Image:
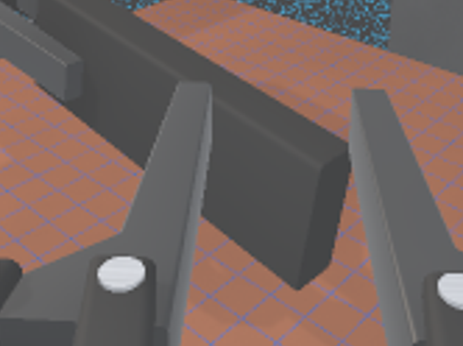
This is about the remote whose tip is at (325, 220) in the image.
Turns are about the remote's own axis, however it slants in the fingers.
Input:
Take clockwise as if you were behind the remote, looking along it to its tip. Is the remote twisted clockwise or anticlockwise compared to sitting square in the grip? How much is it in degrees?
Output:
0°
